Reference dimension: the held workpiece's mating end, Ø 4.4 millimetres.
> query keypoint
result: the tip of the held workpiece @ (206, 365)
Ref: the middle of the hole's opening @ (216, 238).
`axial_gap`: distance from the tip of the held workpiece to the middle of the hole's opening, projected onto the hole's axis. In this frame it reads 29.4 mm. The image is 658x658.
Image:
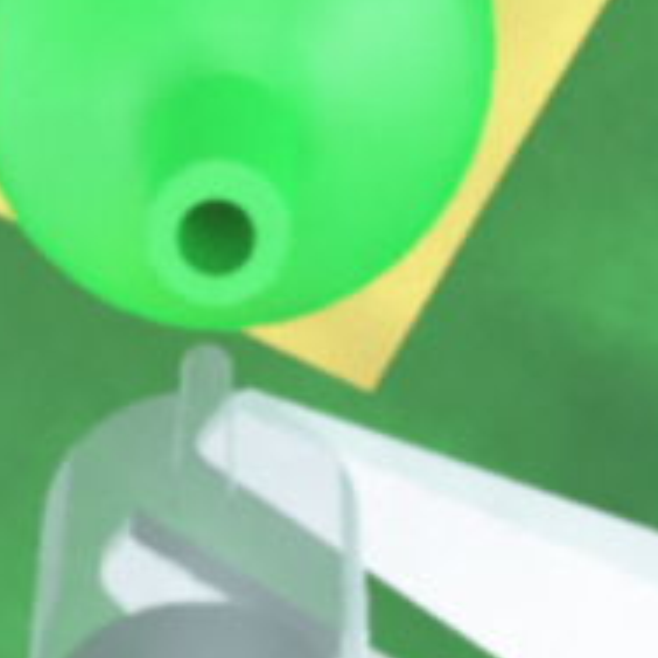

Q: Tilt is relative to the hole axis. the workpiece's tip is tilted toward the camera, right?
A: yes
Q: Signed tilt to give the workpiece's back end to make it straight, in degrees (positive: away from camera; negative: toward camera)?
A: -4°
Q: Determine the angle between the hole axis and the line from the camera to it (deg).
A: 25
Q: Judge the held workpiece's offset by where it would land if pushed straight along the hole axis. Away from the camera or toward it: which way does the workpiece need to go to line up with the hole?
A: away
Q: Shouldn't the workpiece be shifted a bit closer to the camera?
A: No
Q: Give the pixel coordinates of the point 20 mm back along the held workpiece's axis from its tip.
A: (202, 530)
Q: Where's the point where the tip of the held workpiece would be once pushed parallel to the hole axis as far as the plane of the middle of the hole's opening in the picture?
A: (219, 187)
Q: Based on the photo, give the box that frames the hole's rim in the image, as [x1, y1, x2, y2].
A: [175, 197, 256, 277]
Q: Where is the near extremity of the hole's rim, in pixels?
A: (219, 197)
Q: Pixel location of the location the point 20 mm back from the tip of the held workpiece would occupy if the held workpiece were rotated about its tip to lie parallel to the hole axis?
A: (196, 512)
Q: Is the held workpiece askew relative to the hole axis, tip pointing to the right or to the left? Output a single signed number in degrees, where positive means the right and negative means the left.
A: -1
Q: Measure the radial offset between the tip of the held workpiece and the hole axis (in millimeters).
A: 4.2
